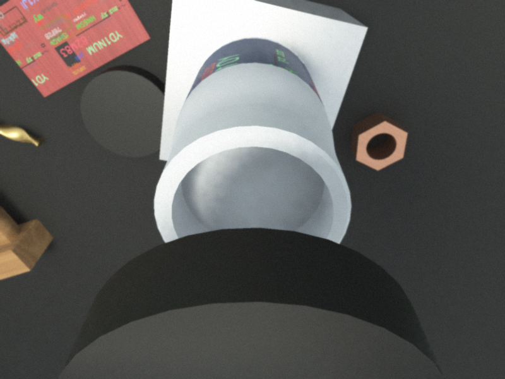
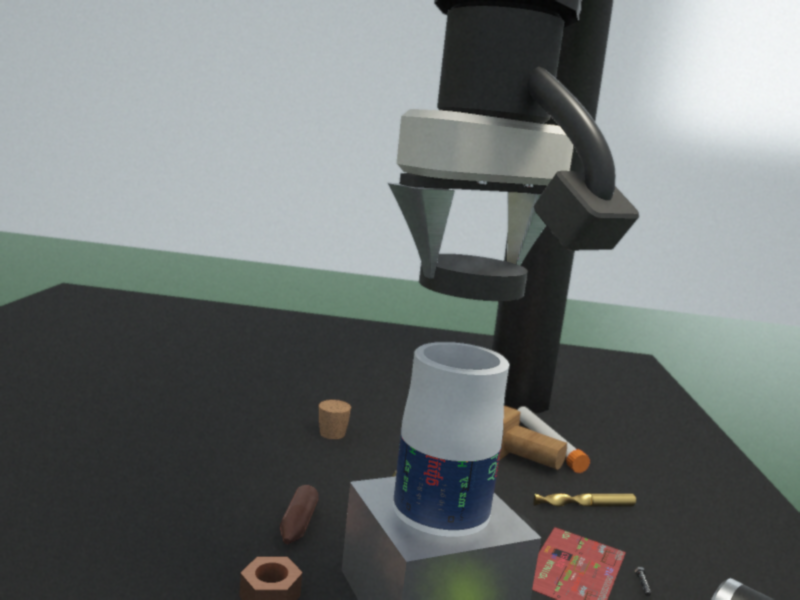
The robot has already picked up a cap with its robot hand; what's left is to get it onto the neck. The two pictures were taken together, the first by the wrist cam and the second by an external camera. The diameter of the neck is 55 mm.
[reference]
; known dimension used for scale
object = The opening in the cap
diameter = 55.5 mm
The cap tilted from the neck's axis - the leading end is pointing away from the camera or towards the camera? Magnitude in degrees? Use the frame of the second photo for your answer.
0°
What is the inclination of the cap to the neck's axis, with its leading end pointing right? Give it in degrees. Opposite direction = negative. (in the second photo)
0
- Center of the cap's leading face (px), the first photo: [251, 353]
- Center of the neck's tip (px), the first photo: [252, 219]
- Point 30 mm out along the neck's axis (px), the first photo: [251, 305]
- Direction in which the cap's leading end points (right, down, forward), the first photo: [0.00, -0.54, 0.84]
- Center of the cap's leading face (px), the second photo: [470, 287]
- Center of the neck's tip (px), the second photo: [461, 356]
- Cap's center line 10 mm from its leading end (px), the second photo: [473, 270]
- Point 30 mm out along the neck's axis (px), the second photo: [468, 306]
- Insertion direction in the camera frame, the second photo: [-0.11, 0.97, 0.23]
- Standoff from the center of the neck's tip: 41 mm
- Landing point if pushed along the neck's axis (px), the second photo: [461, 356]
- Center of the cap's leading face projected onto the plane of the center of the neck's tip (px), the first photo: [252, 219]
